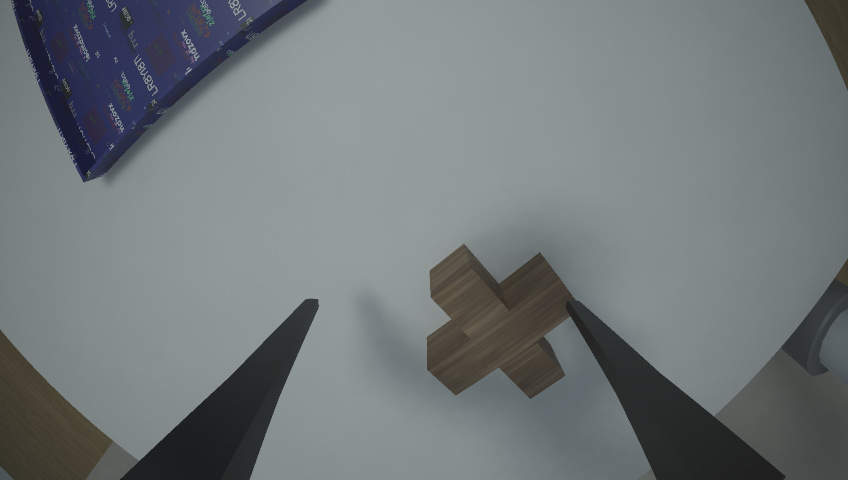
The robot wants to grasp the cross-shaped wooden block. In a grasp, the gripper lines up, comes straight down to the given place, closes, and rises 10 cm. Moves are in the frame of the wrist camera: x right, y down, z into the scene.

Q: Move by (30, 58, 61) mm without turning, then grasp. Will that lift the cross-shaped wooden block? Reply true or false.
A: false

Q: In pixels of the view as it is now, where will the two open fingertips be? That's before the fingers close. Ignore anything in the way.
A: (398, 384) and (573, 379)

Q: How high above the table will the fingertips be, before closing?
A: 16 mm
